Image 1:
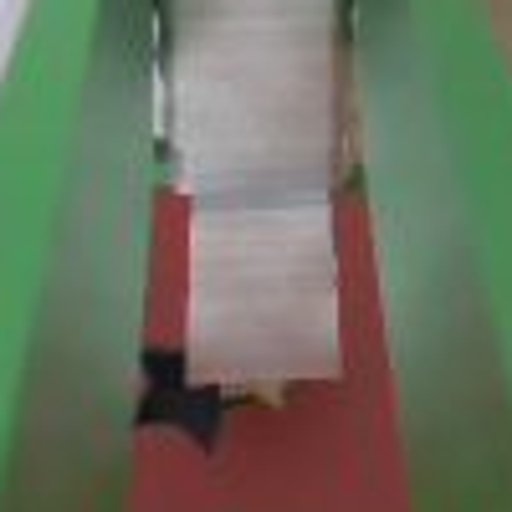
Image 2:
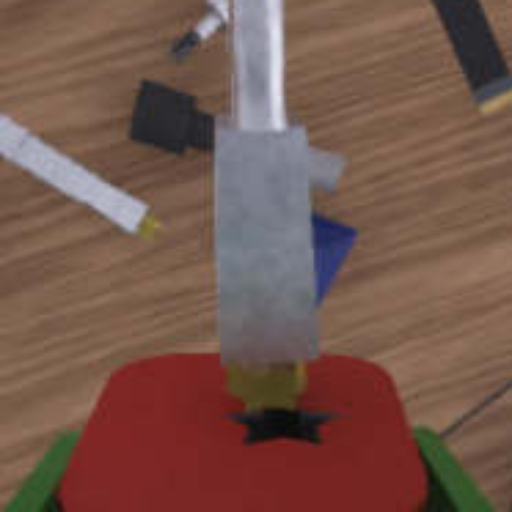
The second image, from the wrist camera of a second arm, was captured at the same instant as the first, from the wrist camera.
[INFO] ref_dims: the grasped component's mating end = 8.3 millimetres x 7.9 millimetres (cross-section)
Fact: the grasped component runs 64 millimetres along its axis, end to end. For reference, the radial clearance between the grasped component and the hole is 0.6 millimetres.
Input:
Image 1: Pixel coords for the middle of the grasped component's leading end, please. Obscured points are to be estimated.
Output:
(264, 368)

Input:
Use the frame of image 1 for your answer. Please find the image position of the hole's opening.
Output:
(193, 384)

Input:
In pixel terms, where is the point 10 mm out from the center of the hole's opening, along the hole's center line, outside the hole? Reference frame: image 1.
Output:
(192, 320)

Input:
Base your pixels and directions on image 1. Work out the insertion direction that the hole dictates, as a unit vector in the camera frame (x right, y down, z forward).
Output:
[-0.09, 0.70, 0.70]

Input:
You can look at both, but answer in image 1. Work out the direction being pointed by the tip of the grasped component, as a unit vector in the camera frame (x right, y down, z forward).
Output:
[-0.05, 0.72, 0.69]

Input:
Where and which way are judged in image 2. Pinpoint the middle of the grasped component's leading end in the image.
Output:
(268, 397)

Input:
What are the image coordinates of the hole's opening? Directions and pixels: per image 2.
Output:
(282, 422)

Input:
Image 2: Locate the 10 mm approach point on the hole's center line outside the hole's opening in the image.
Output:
(282, 324)

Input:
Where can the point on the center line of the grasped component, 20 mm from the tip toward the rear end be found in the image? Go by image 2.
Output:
(260, 201)

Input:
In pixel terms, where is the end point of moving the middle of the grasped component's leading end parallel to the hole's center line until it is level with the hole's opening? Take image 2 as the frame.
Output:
(268, 400)

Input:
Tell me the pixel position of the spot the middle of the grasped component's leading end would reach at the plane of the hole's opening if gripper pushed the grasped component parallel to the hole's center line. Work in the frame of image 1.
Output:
(264, 370)

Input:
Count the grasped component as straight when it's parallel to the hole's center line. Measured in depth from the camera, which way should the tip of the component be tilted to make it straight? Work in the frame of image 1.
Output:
Away from the camera

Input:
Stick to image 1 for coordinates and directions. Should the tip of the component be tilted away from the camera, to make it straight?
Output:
Yes

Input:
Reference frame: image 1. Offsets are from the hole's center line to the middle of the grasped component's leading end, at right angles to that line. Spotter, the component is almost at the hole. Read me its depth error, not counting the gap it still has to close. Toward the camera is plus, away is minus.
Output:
-1 mm

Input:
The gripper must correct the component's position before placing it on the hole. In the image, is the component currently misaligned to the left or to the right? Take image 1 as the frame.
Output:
To the right

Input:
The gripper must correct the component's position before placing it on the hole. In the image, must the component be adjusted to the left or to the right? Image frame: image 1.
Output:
To the left

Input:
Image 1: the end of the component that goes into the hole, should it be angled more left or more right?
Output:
left

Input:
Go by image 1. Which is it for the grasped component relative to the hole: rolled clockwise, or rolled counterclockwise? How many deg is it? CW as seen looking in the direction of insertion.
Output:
4 degrees counterclockwise

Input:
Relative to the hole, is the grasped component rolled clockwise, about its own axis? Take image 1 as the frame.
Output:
no

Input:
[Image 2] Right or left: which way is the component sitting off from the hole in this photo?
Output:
left
